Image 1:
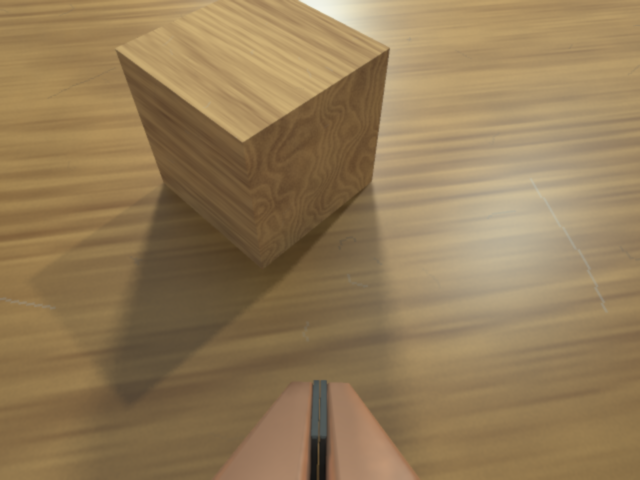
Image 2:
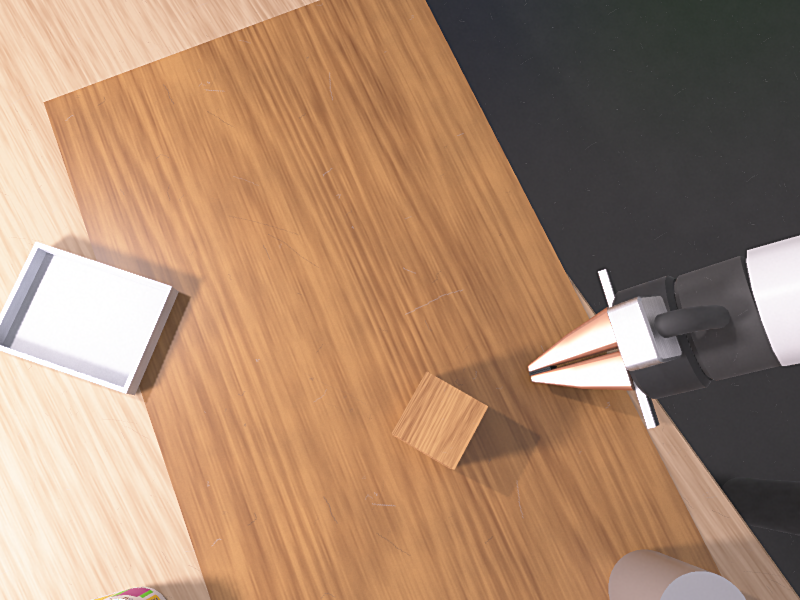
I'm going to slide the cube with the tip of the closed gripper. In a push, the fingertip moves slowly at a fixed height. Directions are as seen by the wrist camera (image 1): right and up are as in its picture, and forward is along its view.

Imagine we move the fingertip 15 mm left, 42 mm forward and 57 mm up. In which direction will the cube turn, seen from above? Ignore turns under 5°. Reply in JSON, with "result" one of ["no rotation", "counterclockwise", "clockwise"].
{"result": "clockwise"}

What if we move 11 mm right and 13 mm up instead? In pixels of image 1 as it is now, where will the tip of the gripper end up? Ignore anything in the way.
[374, 346]
